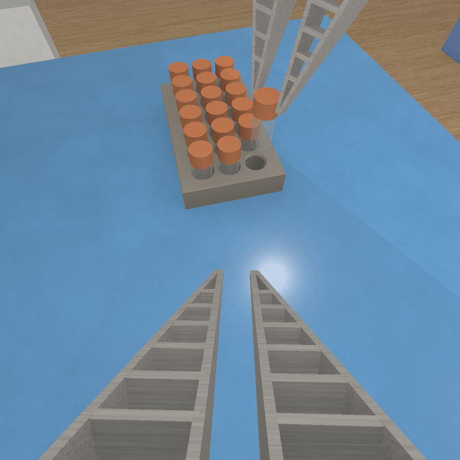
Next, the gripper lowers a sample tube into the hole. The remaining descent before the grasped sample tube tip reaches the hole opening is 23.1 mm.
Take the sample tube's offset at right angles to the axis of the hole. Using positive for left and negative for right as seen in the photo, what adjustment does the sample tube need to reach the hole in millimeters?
+3.3 mm
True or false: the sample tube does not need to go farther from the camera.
False
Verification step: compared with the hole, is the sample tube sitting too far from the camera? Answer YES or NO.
NO
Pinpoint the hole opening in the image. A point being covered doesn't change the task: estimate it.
(255, 161)
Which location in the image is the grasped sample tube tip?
(260, 144)
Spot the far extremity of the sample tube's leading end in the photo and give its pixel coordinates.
(261, 138)
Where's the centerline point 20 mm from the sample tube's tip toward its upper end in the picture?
(263, 126)
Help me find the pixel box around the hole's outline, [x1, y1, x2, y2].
[245, 154, 264, 168]
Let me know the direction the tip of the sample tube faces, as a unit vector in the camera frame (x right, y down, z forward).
[-0.02, 0.51, 0.86]
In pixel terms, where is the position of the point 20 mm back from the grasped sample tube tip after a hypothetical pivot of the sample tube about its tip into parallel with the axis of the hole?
(262, 126)
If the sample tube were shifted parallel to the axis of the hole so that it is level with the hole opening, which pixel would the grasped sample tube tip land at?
(258, 163)
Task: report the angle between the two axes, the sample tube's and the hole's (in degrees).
2
